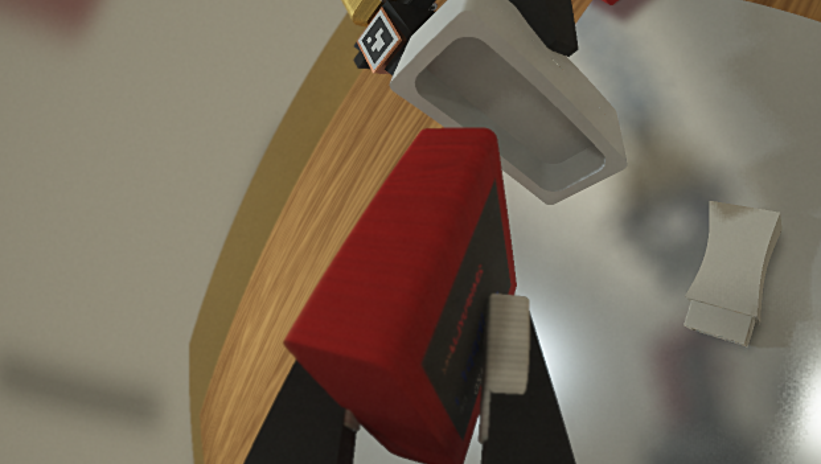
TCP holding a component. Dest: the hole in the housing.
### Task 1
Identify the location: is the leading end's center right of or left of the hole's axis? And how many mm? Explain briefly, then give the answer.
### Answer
Leading end at [474, 220], hole at [517, 124]
Gap along the axis ≈ 25.5 mm
Pushed straight in, it lands at [483, 146]
Its miss has a component of 31.9 px left
Scale that way ≈ 3.79 px/mm
Offset = 31.9 / 3.79 = 8.4 mm
So: left, 8.4 mm
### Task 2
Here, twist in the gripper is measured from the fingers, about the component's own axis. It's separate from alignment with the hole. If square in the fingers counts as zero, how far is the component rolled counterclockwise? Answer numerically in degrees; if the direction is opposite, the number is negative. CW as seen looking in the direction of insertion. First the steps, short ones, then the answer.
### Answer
Across its leading end, its midline runs from [440, 217] to [509, 222]
Square in the fingers, that would run from [439, 211] to [509, 229]
So it's rolled about 13° counterclockwise
So: 13
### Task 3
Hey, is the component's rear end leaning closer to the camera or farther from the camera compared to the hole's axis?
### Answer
closer
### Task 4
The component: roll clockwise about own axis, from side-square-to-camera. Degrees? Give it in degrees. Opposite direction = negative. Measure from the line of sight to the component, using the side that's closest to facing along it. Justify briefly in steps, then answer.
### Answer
Across its leading end, its midline runs from [440, 217] to [509, 222]
Square to the camera, that would run from [440, 206] to [507, 233]
So it's rolled about 25° counterclockwise
So: -25
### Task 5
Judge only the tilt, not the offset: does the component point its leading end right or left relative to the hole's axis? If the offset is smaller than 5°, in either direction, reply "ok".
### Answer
right
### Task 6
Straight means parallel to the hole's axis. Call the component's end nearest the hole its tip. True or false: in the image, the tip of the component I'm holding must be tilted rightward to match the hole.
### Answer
False
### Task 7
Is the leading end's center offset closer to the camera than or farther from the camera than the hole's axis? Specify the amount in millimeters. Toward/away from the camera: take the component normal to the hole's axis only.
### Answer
farther, 9.0 mm
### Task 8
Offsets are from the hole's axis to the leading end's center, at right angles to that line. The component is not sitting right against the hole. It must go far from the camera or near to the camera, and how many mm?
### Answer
Near to the camera, by 9.0 mm.
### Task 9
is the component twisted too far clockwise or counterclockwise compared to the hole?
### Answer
clockwise
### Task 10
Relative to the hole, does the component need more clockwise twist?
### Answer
No.
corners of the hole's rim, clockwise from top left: [406, 85], [467, 27], [612, 164], [551, 196]
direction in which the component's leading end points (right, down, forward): [0.29, -0.74, 0.61]
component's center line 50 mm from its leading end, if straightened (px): [444, 440]
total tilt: 13°
